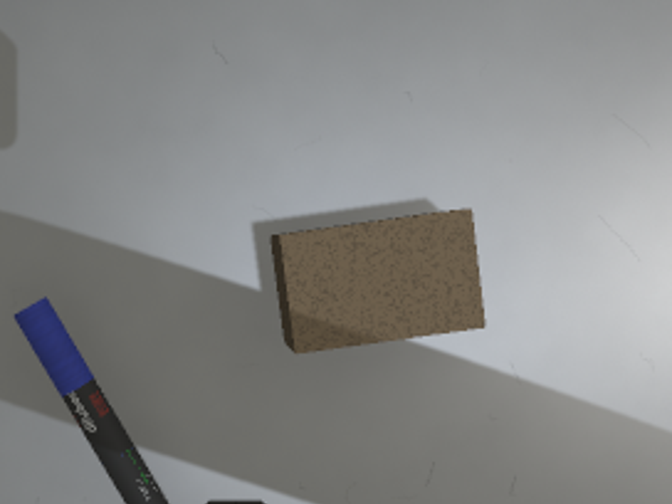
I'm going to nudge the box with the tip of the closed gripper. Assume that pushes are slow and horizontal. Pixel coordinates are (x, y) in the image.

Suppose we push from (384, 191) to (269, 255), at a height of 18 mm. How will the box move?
It slides, and turns counterclockwise by about 15° (seen from above).
